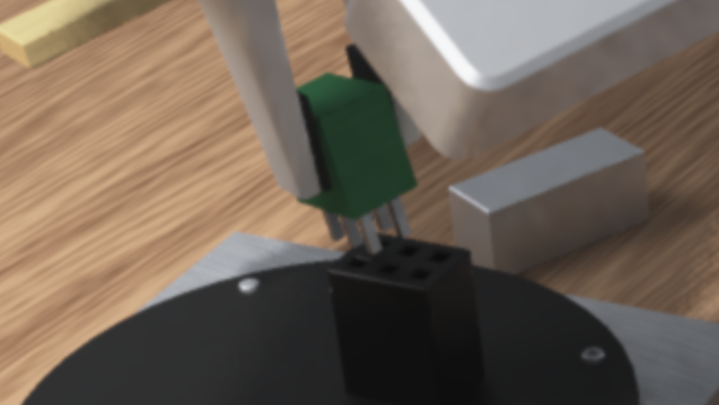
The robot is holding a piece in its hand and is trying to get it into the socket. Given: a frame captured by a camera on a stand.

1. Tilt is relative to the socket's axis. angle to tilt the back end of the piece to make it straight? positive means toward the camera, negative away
+6°
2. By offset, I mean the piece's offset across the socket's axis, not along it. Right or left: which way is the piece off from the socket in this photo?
It's off to the left.
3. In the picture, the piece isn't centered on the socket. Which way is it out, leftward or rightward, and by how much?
Leftward, 5.2 mm
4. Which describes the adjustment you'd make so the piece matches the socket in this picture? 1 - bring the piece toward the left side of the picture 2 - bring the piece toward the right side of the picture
2
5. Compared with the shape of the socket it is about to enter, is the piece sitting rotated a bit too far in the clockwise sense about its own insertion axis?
Yes
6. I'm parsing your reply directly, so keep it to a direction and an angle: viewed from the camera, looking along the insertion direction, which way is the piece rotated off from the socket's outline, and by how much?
clockwise 25°
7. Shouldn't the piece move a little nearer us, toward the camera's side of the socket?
Yes
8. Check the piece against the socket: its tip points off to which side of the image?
Right
